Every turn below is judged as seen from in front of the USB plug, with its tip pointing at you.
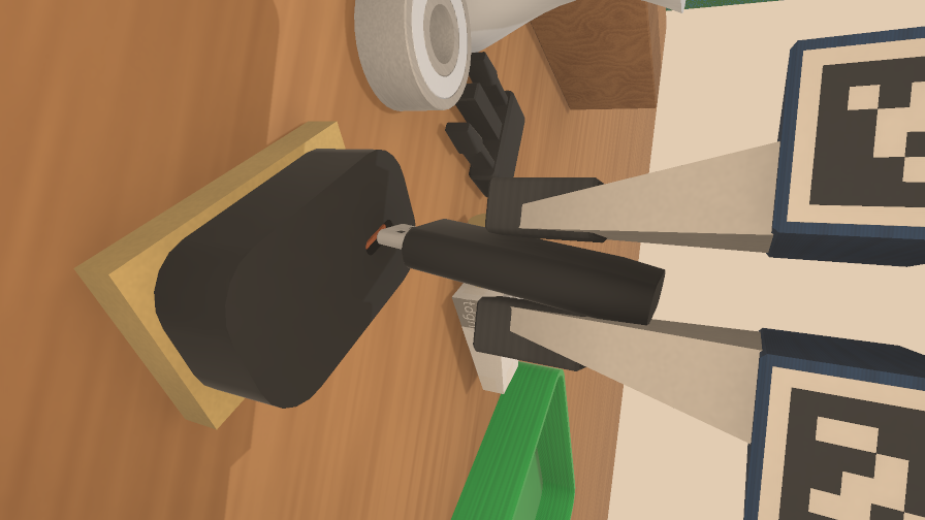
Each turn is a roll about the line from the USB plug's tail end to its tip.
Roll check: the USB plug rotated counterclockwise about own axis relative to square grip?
No
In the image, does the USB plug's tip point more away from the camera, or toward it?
Away
